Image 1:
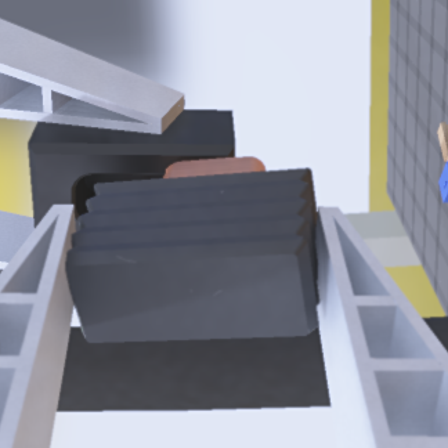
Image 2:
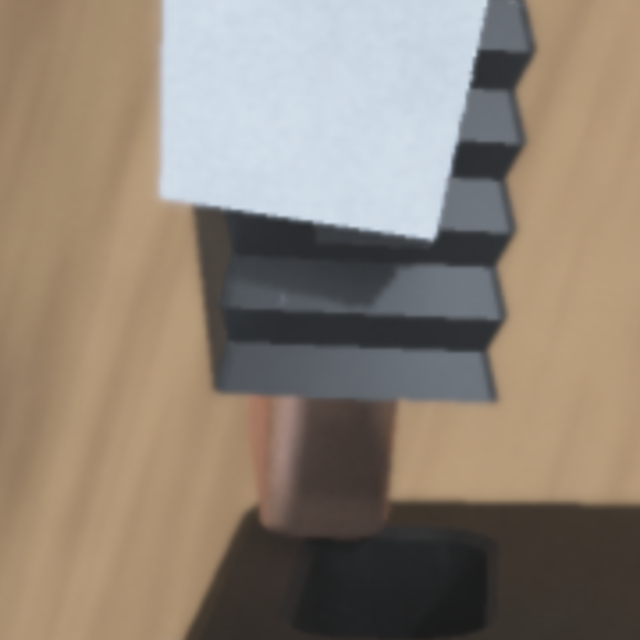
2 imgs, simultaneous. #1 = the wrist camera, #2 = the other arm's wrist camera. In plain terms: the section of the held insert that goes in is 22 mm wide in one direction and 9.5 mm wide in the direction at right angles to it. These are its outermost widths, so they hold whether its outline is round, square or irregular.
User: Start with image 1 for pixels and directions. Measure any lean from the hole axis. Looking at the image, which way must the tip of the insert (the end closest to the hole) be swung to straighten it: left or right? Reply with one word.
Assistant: left
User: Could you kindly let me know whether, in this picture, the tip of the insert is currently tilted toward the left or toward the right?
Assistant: The tip is tilted toward the right.
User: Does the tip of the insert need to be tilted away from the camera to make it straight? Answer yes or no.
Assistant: yes
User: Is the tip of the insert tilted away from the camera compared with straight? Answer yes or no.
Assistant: no
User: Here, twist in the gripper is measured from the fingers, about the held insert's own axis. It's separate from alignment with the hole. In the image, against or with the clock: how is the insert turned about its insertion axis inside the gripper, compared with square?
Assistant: against the clock
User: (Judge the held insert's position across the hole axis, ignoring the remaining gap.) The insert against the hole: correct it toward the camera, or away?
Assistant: away
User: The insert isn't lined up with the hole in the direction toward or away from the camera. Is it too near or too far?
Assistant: Too near
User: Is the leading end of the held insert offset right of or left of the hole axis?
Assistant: Right
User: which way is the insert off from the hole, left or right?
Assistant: right
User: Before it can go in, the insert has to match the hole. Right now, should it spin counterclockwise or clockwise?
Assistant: clockwise
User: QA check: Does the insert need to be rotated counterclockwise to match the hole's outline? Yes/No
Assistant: No
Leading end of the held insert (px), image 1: (217, 176)
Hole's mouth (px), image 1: (131, 201)
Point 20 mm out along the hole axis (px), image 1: (123, 248)
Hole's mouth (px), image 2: (394, 577)
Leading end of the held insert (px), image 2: (313, 480)
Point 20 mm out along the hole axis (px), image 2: (396, 288)
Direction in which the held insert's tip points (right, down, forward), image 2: [-0.10, 0.94, 0.33]
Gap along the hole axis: 2.0 mm
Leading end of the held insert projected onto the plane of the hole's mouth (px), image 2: (313, 505)
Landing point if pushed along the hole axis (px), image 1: (217, 172)
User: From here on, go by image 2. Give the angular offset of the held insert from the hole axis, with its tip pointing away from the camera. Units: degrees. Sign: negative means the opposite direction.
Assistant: 9
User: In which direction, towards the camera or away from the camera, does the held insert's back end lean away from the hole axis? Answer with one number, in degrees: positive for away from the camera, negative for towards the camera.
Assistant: -9
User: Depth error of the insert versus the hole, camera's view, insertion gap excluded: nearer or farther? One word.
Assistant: farther
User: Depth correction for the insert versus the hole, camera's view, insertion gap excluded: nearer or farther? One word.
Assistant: nearer
